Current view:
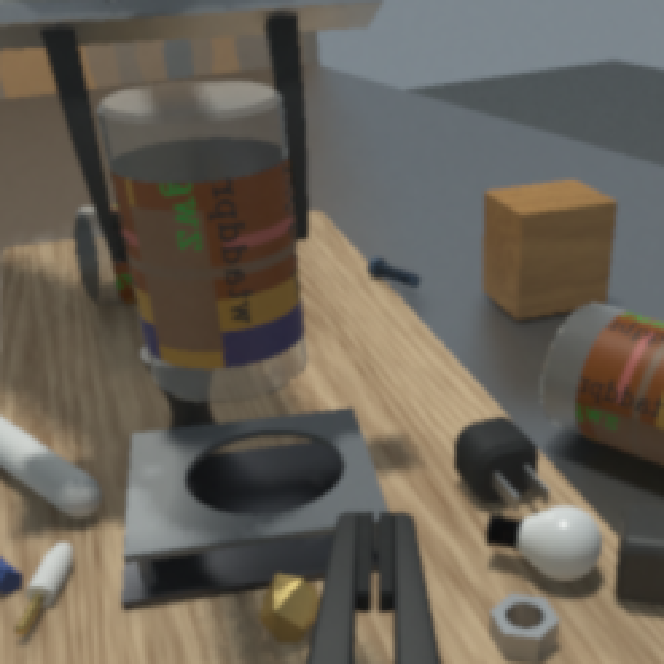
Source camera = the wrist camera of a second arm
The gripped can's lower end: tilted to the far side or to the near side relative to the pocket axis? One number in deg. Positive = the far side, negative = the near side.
0.0

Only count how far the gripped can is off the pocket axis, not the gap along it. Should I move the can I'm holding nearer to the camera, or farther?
I should move it nearer.

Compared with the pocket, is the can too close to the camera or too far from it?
Too far

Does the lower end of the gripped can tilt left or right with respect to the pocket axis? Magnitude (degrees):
right, 0.2°
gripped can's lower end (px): x=231, y=369
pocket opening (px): x=265, y=469
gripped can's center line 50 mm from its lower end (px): x=210, y=230
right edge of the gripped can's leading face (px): x=301, y=361
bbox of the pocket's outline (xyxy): [185, 429, 344, 515]
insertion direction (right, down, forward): [0.01, 0.82, 0.57]
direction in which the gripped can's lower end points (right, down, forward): [0.02, 0.82, 0.57]
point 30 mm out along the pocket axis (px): x=256, y=398
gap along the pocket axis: 38.7 mm
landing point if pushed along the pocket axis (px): x=245, y=460
